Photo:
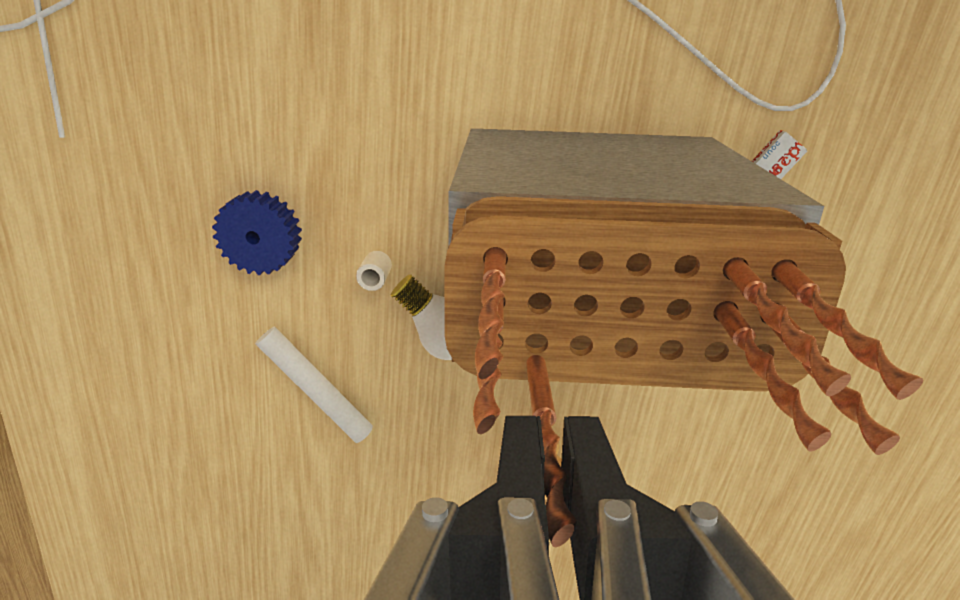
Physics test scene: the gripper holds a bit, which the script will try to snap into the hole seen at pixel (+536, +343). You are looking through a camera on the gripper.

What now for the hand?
Tilt the bit's tail end 8° away from the camera, pivoting on its leading end. Move the bit 0.07 cm right and 0.57 cm towards the camera. Then slide it straight in.
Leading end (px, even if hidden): (535, 363)
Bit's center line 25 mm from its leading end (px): (541, 397)
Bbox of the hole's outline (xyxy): [524, 333, 548, 353]
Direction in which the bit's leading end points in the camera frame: [0.03, -0.29, 0.96]
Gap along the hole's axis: 0.26 cm
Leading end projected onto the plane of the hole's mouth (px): (535, 358)
